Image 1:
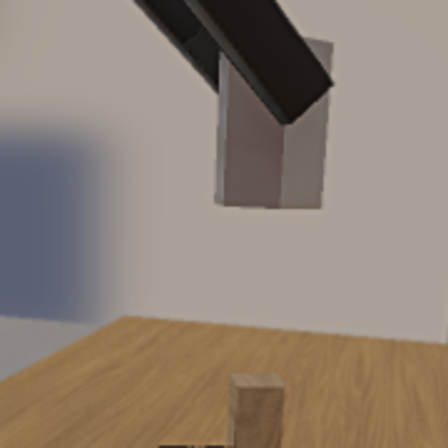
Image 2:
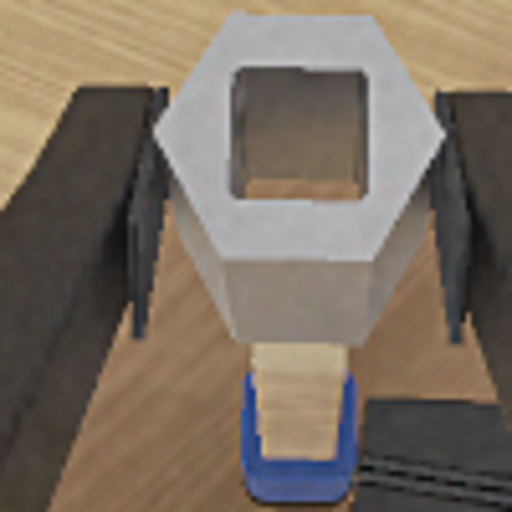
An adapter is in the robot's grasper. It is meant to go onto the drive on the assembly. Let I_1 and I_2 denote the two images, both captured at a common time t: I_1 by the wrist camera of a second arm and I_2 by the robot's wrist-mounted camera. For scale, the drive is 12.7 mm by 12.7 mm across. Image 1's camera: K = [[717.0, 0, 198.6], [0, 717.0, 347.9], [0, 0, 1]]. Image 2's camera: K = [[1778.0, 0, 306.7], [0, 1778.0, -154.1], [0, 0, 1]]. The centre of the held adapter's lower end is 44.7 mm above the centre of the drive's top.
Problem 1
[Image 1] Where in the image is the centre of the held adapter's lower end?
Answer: [266, 206]

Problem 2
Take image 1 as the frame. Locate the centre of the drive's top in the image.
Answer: [256, 379]

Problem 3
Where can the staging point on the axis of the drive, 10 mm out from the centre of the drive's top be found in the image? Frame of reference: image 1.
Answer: [259, 342]

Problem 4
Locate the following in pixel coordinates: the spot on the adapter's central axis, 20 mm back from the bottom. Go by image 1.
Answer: [271, 122]

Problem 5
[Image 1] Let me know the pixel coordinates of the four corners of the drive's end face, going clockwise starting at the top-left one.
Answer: [228, 372], [274, 372], [286, 386], [237, 386]

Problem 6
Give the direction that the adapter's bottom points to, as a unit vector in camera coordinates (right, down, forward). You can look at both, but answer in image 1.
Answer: [-0.03, 0.97, 0.23]

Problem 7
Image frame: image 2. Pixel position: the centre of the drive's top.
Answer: [299, 322]

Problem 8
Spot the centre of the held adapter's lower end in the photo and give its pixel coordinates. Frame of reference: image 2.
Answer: [301, 236]

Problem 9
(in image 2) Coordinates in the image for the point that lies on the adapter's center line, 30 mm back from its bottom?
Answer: [299, 156]

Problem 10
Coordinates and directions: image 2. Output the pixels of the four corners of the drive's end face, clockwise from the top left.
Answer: [254, 275], [346, 276], [346, 371], [251, 369]

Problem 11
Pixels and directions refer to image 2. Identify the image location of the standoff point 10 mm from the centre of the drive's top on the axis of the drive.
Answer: [300, 305]

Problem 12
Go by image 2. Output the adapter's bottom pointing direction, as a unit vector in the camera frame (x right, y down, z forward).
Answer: [0.00, 0.46, 0.89]

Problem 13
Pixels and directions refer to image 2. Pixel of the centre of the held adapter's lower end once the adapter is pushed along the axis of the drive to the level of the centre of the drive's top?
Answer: [300, 323]

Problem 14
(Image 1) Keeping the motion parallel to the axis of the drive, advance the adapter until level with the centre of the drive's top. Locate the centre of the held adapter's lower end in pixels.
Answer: [256, 379]
